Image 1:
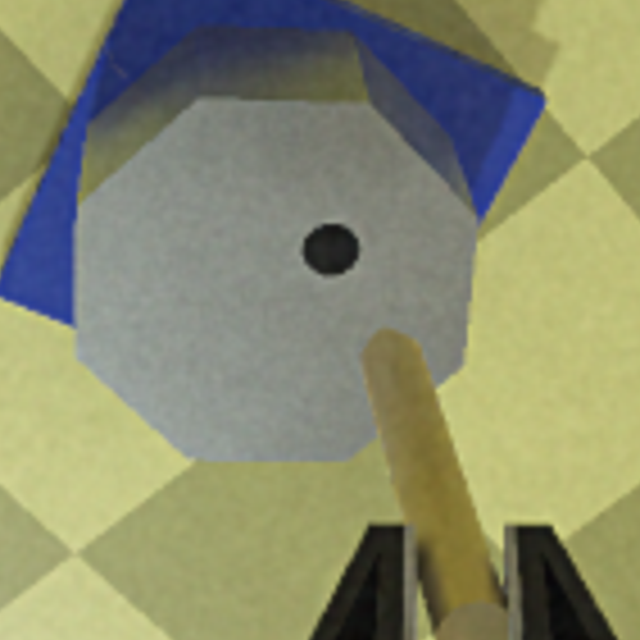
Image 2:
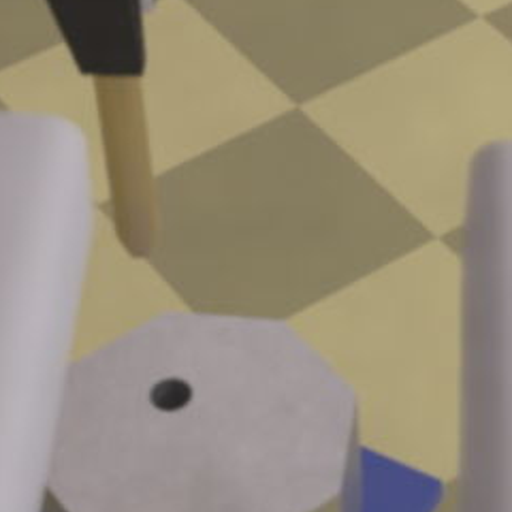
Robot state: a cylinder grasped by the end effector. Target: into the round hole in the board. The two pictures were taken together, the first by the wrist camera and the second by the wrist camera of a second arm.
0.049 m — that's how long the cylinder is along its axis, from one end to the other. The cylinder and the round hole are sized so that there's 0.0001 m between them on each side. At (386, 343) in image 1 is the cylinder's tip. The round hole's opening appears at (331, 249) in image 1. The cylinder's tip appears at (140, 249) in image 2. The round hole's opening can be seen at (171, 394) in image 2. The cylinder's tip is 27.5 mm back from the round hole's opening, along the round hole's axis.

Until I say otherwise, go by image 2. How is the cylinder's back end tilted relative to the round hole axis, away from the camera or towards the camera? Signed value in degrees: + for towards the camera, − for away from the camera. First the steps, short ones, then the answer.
If it were straight, the cylinder would be seen about 45° from end-on
It's seen about 47° from end-on
Its back end leans 47 - 45 = 2° away from the camera, so its leading end points towards the camera
Final answer: -2

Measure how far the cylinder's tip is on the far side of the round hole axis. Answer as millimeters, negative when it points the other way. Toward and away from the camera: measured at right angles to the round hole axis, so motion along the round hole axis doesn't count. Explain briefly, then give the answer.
Image 2: leading end at (140, 249), round hole at (171, 394)
Image 1: leading end at (386, 343), round hole at (331, 249)
Let g be the gap along the axis, d the offset away from image 2's camera, and s the offset to the right in image 2
s ≈ -1.3 mm
In image 2 it looks 21.1 mm out along the axis: 0.65 g + 0.76 d = 21.1
In image 1 it looks 3.9 mm across the axis (right is positive): 0.99 d + 0.1 s = 3.9
Solving: g = 27.7 mm, d = 4.1 mm
Final answer: 4.1

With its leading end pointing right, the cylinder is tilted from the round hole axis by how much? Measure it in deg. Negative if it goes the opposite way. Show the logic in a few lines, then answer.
Leading end at (140, 249)
30 mm back along its center line: (118, 86)
If it were straight, that would be at (116, 92)
The difference has a component of 2.8 px right
At about 7.55 px/mm, that's 2.8 / 7.55 = 0.4 mm
Its back end leans asin(0.4 / 30) = 1° that way, so its leading end points left
Final answer: -1
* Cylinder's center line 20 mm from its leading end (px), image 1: (417, 444)
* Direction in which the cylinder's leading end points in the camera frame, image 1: [-0.17, -0.37, 0.91]
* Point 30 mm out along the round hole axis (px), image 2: (150, 256)
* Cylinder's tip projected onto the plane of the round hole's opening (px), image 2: (159, 376)
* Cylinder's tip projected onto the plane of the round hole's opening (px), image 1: (362, 230)
